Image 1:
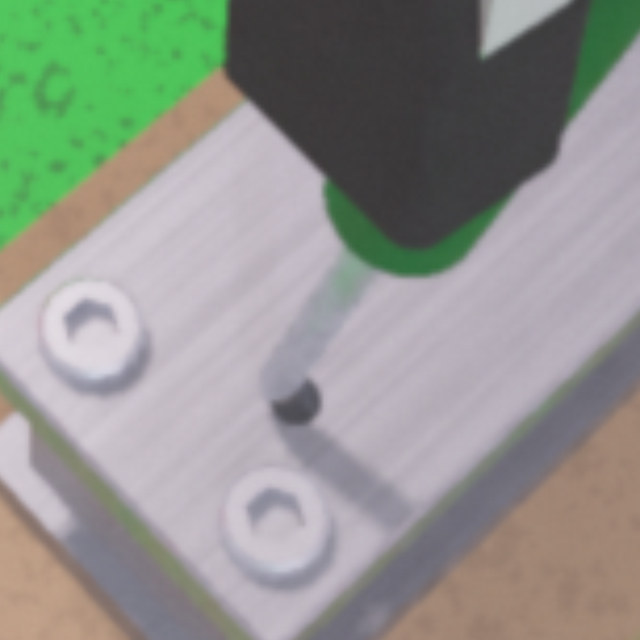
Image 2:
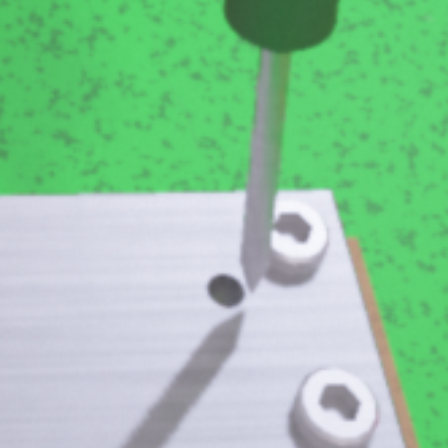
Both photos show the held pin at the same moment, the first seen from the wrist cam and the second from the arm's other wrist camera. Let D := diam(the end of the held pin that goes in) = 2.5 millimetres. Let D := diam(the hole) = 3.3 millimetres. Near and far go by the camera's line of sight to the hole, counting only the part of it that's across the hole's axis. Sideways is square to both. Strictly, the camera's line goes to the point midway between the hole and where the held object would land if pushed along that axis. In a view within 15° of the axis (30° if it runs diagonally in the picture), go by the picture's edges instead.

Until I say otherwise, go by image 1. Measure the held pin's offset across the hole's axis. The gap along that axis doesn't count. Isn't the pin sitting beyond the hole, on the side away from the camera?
No
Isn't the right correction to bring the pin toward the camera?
No
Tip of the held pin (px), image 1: (264, 398)
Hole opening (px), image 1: (295, 400)
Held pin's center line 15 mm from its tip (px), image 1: (326, 311)
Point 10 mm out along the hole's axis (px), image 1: (307, 336)
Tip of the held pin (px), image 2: (251, 292)
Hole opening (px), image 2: (225, 290)
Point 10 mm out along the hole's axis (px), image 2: (248, 221)
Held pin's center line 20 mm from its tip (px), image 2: (268, 119)
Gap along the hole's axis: 1.3 mm
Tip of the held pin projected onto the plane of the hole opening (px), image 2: (248, 301)
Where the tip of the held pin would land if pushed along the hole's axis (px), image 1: (263, 406)
